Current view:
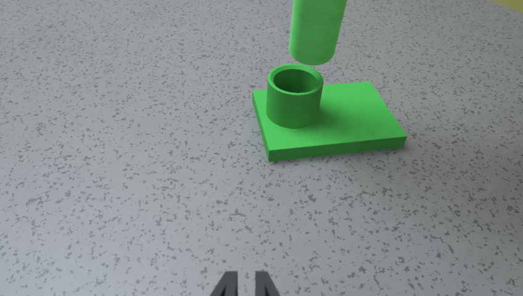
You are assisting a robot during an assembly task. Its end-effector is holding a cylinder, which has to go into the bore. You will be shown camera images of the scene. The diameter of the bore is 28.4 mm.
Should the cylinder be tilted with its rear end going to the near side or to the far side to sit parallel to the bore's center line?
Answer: far side
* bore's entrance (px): [295, 78]
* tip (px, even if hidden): [311, 50]
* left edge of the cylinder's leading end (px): [290, 47]
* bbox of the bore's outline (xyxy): [273, 66, 317, 91]
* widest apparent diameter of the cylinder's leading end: 41 px
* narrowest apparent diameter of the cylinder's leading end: 29 px
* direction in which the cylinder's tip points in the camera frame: [0.00, 0.51, 0.86]
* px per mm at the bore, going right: 1.6
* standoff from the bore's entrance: 20.2 mm
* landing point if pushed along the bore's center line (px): [307, 78]
